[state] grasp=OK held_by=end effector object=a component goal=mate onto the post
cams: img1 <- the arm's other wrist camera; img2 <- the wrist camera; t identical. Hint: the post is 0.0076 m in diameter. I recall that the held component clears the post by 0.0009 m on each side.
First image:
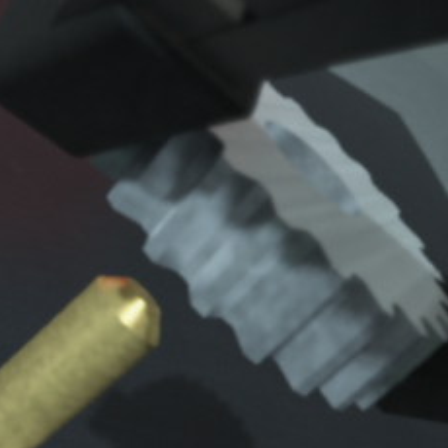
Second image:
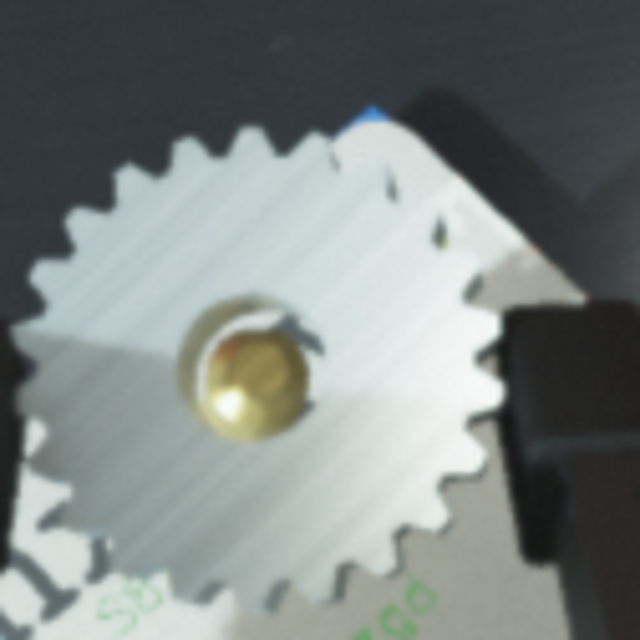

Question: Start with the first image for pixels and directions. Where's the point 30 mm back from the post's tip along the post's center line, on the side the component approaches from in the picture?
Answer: (399, 38)
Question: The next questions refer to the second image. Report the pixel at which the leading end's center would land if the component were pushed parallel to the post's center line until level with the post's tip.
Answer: (259, 423)
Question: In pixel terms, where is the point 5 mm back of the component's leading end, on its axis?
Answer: (257, 372)
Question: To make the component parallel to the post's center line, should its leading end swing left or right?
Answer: Left
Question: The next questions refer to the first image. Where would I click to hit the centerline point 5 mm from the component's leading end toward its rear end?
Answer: (290, 192)
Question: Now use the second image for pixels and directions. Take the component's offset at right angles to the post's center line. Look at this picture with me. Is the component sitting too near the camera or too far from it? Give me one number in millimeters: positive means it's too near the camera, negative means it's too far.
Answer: +4 mm
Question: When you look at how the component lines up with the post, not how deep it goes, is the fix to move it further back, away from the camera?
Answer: Yes
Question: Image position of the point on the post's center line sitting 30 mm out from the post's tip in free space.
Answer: (289, 208)
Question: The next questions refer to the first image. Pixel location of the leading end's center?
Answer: (248, 239)
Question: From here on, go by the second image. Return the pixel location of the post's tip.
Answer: (259, 368)
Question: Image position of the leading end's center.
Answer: (267, 382)
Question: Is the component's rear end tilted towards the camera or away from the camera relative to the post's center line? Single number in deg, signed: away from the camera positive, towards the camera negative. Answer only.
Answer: -12
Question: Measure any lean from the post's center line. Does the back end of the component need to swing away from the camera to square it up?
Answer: Yes
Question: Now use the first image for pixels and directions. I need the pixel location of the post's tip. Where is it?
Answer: (144, 295)
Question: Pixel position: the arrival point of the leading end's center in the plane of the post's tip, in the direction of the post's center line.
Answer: (156, 324)
